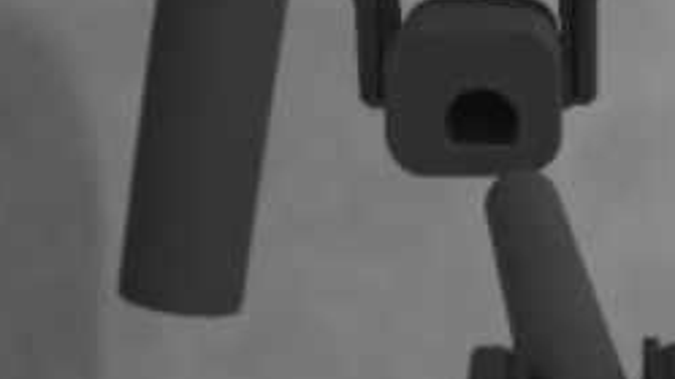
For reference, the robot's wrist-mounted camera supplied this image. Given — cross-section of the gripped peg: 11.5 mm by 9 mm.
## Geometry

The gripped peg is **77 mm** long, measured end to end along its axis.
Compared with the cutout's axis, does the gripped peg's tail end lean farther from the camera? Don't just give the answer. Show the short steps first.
Tip at x=522, y=204
50 mm back along its center line: x=566, y=357
If it were straight, that would be at x=516, y=334
The difference has a component of 19.1 px farther from the camera
At about 7.89 px/mm, that's 19.1 / 7.89 = 2.4 mm
Its tail end leans asin(2.4 / 50) = 3° that way, so its tip points closer to the camera
So: Yes
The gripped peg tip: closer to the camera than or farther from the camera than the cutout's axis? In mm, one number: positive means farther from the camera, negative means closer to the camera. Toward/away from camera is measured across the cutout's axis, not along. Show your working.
Tip at x=522, y=204, cutout at x=481, y=125
Gap along the axis ≈ 10.1 mm
Pushed straight in, it lands at x=523, y=185
Its miss has a component of 55.6 px farther from the camera
Scale that way ≈ 6.1 px/mm
Offset = 55.6 / 6.1 = 9.1 mm
So: 9.1
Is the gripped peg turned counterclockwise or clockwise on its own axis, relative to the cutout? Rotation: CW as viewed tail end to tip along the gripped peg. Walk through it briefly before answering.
Across its tip, its midline runs from x=487, y=218 to x=557, y=191
Matched to the cutout, that would run from x=484, y=206 to x=559, y=203
So it's rolled about 20° counterclockwise
So: Counterclockwise
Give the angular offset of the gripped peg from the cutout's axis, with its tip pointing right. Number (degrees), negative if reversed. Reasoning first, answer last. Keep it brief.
Tip at x=522, y=204
50 mm back along its center line: x=566, y=357
If it were straight, that would be at x=516, y=334
The difference has a component of 52.7 px right
At about 8.62 px/mm, that's 52.7 / 8.62 = 6.1 mm
Its tail end leans asin(6.1 / 50) = 7° that way, so its tip points left
So: -7
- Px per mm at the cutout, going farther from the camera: 6.2
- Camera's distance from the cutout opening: 20.6 cm
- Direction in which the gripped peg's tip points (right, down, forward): [-0.08, -0.36, 0.93]
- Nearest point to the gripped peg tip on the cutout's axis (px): x=478, y=141
